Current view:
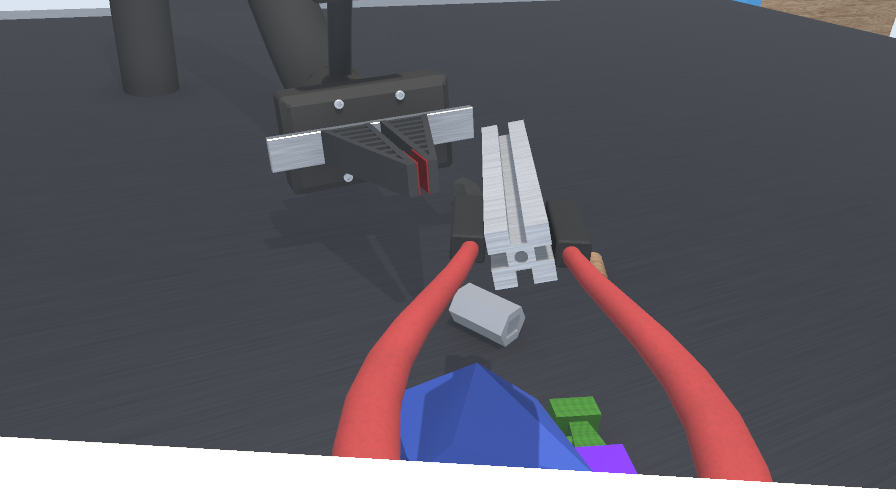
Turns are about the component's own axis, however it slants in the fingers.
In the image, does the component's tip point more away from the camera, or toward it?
Away
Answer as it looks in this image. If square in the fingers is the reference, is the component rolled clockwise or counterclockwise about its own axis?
Counterclockwise
